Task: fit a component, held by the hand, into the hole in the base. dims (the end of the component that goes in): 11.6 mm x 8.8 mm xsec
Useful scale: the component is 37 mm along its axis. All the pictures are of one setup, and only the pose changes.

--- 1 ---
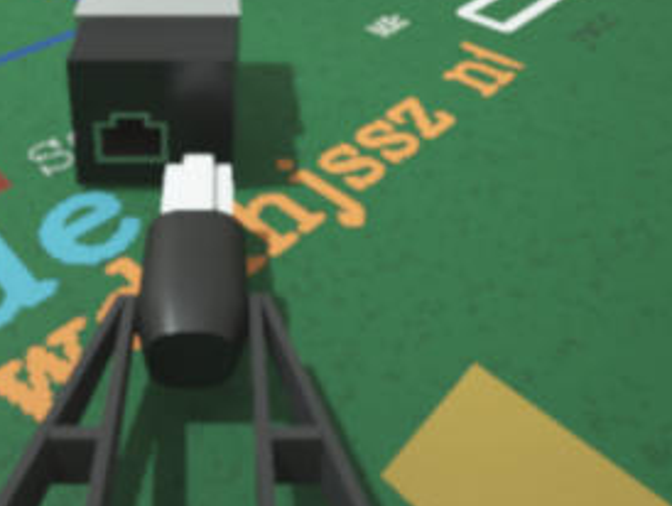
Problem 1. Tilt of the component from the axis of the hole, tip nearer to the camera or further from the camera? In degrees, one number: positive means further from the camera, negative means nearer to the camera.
0

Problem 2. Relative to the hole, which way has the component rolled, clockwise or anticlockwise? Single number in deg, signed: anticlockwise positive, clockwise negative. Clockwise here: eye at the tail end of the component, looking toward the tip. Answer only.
0

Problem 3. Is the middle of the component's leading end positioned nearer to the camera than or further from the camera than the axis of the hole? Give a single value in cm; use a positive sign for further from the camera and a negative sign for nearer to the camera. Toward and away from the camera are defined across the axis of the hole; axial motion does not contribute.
-0.22
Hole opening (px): (131, 142)
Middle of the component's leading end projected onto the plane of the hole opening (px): (201, 140)
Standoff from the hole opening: 1.17 cm

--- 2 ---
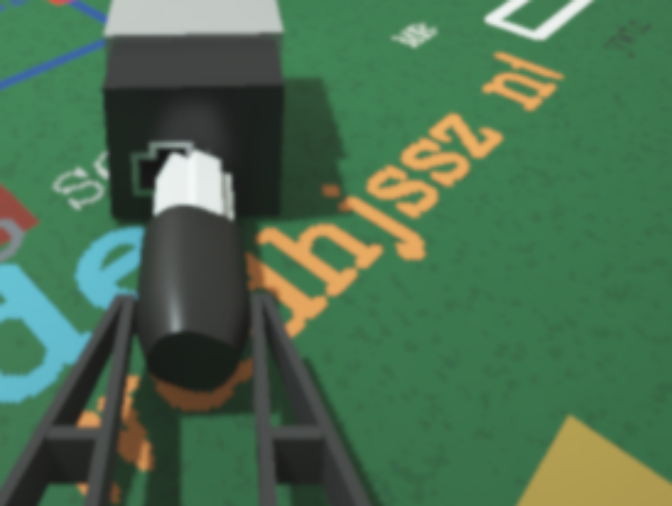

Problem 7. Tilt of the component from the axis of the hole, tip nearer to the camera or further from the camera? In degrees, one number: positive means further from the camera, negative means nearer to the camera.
-1

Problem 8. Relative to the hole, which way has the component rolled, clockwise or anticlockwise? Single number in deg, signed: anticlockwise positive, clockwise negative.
-27

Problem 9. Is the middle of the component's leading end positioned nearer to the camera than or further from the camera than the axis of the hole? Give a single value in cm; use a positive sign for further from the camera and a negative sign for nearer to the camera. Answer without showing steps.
0.01
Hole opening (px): (171, 173)
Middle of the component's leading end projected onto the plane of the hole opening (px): (193, 174)
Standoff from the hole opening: 0.06 cm

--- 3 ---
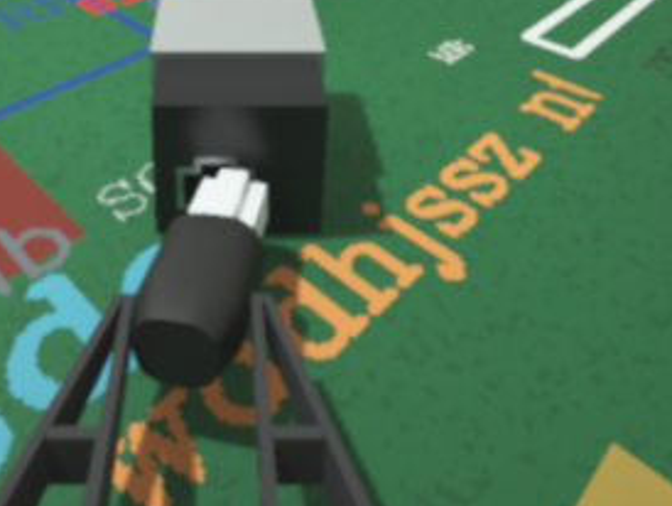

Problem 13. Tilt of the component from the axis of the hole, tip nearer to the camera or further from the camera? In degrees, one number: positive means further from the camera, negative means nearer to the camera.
6

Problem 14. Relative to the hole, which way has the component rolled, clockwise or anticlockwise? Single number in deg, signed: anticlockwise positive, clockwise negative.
4

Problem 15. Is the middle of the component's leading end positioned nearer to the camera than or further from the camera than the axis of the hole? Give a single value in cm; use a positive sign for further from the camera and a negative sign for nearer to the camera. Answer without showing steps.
-0.07
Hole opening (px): (215, 189)
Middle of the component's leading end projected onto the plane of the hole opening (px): (236, 186)
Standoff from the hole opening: 0.28 cm

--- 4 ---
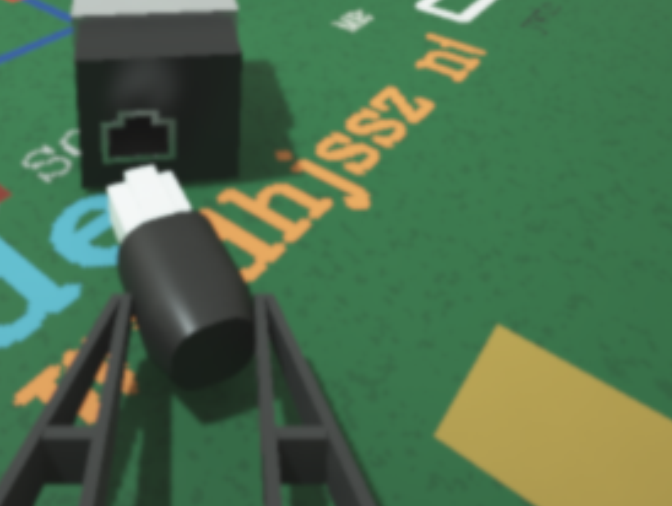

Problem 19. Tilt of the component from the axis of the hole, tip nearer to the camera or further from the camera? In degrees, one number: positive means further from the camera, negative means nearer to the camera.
2

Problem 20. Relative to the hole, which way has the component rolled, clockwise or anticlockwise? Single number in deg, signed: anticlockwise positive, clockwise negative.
1

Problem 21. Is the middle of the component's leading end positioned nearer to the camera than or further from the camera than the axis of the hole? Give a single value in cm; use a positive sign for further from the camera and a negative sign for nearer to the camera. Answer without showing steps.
0.22
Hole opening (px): (138, 141)
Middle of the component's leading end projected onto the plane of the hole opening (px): (138, 150)
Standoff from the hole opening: 1.31 cm

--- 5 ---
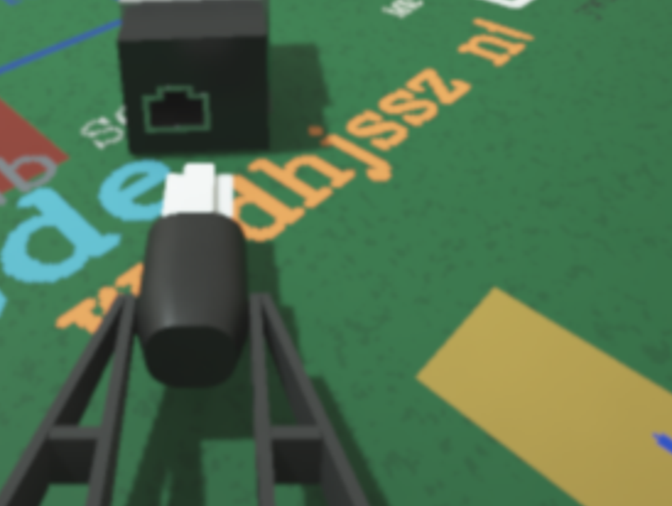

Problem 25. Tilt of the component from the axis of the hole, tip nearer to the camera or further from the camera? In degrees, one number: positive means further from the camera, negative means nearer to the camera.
4

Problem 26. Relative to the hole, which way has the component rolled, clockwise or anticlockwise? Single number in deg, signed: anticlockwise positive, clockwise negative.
-3

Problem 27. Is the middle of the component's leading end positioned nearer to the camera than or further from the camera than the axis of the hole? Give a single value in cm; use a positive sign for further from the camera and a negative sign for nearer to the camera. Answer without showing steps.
-0.19
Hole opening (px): (176, 113)
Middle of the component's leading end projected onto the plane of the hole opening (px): (203, 107)
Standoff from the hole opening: 2.69 cm

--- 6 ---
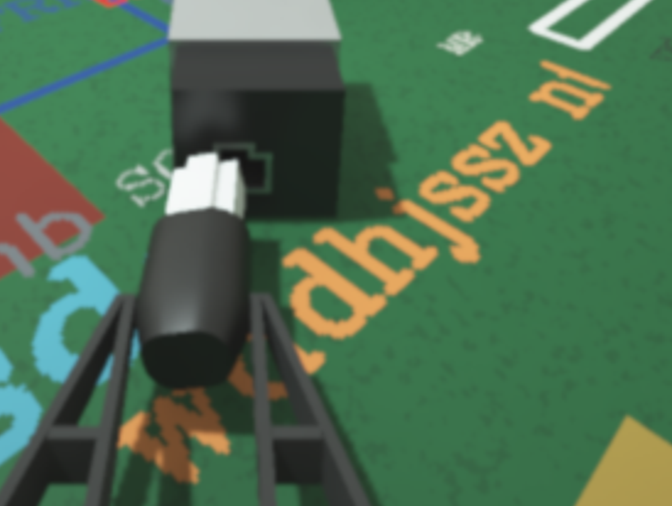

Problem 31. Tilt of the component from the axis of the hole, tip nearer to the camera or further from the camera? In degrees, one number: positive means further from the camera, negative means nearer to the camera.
0

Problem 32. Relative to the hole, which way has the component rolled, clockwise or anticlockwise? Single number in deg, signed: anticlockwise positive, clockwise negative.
14

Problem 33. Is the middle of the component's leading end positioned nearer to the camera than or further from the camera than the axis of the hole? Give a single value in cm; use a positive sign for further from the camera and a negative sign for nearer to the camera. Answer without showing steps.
-0.26
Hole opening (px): (233, 173)
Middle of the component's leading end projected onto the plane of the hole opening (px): (210, 161)
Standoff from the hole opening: 0.50 cm

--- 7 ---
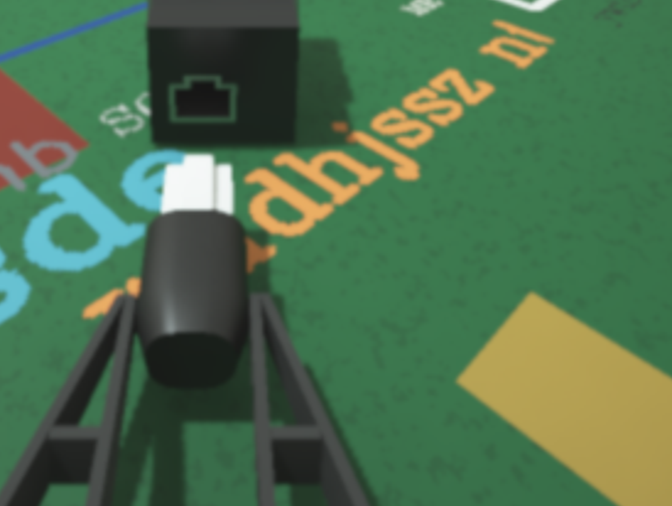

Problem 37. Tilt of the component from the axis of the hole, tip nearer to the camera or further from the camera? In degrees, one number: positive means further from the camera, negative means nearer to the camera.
0

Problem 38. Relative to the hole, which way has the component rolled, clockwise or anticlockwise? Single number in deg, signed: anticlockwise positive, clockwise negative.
0

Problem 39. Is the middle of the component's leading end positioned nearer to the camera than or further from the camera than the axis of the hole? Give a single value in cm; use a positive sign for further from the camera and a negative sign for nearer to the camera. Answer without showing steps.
0.00
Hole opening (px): (202, 103)
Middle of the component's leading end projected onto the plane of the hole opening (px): (202, 103)
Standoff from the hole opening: 2.48 cm

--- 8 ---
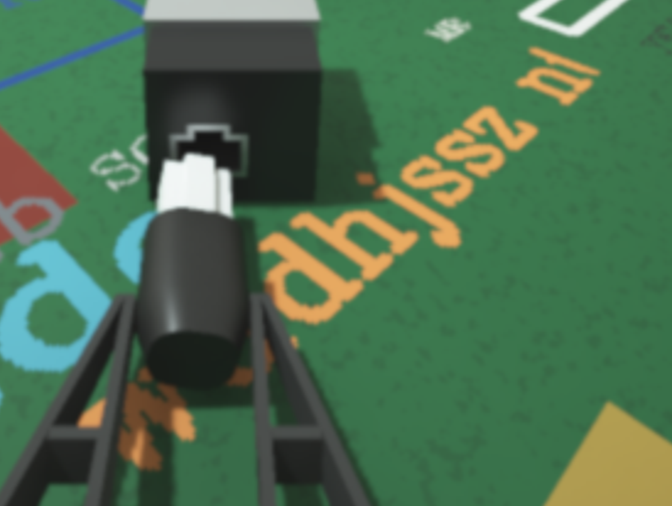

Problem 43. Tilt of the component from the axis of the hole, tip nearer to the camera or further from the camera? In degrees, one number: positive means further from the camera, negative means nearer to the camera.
0

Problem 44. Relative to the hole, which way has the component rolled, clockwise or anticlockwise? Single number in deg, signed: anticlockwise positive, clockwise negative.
-12

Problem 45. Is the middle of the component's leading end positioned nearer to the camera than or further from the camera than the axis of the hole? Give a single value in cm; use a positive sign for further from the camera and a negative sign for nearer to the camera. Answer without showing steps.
0.29
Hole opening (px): (208, 156)
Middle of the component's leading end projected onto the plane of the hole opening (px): (194, 168)
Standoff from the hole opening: 0.32 cm
